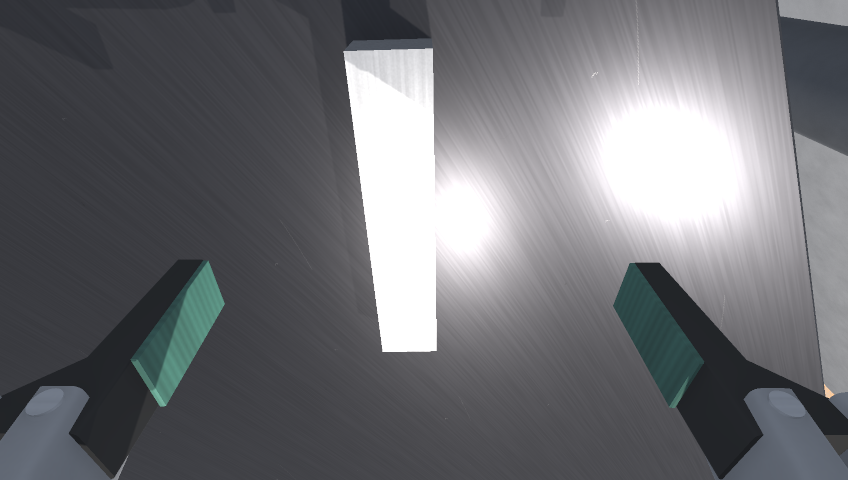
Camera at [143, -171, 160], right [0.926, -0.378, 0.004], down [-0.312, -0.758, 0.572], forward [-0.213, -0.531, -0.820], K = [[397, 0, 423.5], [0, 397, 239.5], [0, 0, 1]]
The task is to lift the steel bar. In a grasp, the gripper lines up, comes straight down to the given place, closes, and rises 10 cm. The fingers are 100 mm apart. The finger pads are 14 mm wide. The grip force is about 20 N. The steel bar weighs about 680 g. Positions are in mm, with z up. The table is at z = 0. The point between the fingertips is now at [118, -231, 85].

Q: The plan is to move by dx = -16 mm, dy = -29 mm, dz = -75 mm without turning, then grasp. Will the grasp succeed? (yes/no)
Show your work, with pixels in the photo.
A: Open fingertips: [300, 227] and [522, 229]
Their height above the table: 10 mm
Way in: clear.
The fingers overlap it by 11 mm from their tips.
Width at the pads: 28 mm
Once gripped, the pads press on it head-on.
Weight: about 680 g
Center of mass: [402, 224], 2 mm horizontally from the middle of where it's gripped
The pads can hold that.
Answer: yes
